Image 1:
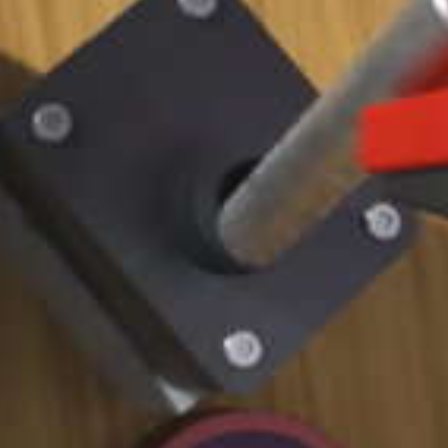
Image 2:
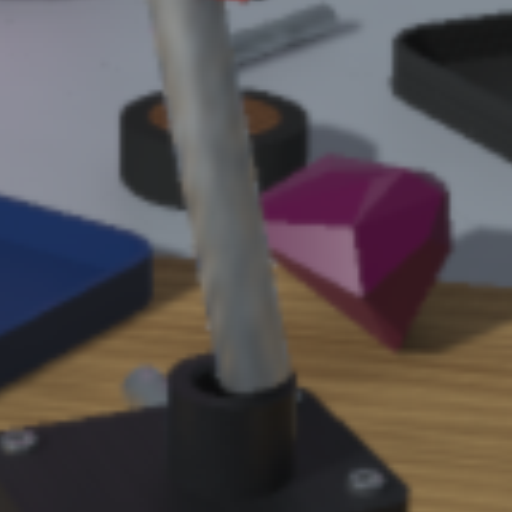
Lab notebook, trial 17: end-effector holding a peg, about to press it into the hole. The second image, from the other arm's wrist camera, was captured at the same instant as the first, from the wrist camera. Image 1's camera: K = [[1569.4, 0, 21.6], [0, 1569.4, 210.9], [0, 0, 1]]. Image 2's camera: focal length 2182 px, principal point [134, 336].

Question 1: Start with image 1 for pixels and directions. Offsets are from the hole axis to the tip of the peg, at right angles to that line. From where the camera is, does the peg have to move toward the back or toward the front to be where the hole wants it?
back
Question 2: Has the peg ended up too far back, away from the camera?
No
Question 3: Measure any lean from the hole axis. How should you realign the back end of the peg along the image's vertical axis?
Tilt it down
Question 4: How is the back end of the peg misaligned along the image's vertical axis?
Tilted up
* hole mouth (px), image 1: [259, 201]
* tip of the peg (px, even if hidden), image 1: [252, 229]
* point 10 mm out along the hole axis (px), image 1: [285, 192]
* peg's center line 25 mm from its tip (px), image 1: [316, 164]
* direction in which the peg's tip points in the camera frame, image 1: [-0.15, 0.30, 0.94]
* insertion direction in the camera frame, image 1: [-0.17, 0.10, 0.98]
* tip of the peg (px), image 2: [256, 380]
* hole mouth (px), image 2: [232, 378]
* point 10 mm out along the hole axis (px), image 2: [233, 310]
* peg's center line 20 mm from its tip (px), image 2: [229, 239]
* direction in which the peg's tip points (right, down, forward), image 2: [0.19, 0.91, 0.36]
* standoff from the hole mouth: 1.0 mm
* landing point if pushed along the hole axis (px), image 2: [256, 387]
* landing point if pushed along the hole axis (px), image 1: [250, 230]
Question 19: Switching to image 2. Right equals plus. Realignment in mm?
-3.2 mm
